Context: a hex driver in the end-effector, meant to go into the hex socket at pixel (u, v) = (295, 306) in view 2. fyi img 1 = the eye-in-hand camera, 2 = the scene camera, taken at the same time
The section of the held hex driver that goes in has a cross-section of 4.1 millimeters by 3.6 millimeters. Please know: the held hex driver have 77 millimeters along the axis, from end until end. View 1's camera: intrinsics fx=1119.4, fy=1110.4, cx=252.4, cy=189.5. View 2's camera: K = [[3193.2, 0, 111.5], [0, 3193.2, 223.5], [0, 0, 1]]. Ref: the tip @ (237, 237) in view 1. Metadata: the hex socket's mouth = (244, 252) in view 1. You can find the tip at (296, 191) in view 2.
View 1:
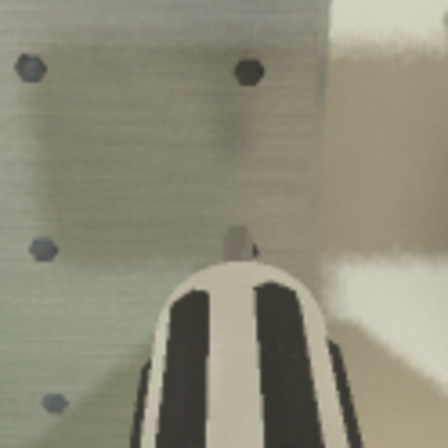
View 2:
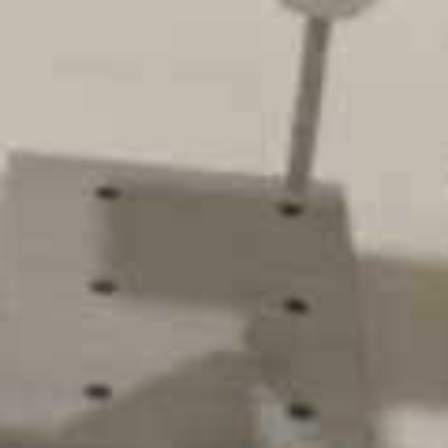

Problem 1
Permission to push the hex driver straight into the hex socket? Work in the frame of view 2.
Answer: No. Tilt the hex driver's tail end 11° towards the camera, pivoting on its tip. Shift the hex driver 2.5 mm right and 10.8 mm towards the camera. Then slide it straight in.
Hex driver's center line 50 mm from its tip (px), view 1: (243, 416)
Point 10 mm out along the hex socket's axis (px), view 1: (245, 288)
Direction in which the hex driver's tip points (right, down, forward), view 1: [-0.03, -0.30, 0.95]
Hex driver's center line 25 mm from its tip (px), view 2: (316, 39)
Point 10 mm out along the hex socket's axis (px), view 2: (304, 251)
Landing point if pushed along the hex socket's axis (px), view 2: (285, 268)
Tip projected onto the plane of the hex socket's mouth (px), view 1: (236, 188)
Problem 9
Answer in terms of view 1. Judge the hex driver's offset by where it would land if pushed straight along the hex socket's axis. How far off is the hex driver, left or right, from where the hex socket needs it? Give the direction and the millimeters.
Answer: 0.9 mm left
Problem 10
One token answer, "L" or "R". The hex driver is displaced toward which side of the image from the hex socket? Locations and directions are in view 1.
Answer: L
